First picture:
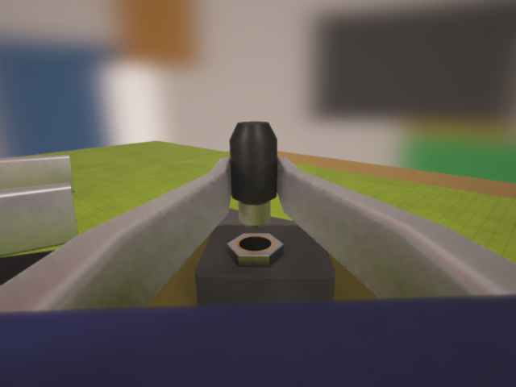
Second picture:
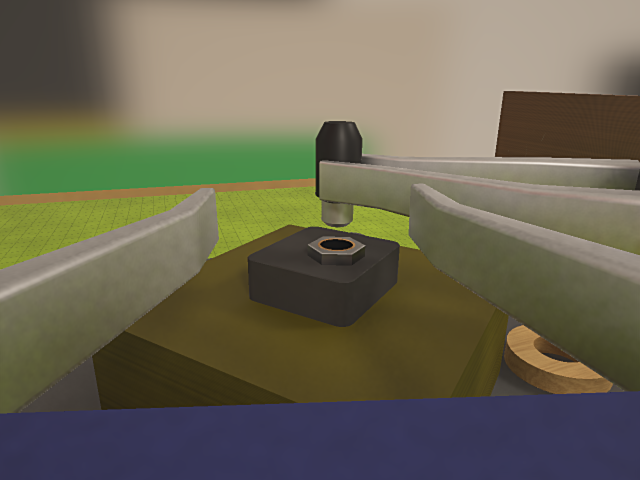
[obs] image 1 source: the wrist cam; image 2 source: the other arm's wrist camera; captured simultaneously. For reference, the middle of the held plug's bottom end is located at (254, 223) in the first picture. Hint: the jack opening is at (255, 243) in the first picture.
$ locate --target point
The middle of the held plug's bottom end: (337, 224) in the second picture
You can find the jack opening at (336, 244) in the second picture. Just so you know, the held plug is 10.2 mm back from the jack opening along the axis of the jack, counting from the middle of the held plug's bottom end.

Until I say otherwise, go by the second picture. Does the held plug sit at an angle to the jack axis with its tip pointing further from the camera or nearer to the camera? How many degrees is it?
0°
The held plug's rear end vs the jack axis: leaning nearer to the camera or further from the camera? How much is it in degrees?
0°
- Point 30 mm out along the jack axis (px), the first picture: (254, 182)
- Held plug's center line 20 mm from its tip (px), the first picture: (254, 182)
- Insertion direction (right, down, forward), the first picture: [0.01, 0.96, 0.30]
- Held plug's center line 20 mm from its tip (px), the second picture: (338, 181)
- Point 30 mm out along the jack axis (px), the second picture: (337, 182)
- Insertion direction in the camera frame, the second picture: [-0.01, 0.94, 0.33]
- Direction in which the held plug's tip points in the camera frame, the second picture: [-0.01, 0.94, 0.33]
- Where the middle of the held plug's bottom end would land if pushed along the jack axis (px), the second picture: (336, 244)
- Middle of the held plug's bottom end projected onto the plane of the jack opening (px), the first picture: (255, 243)
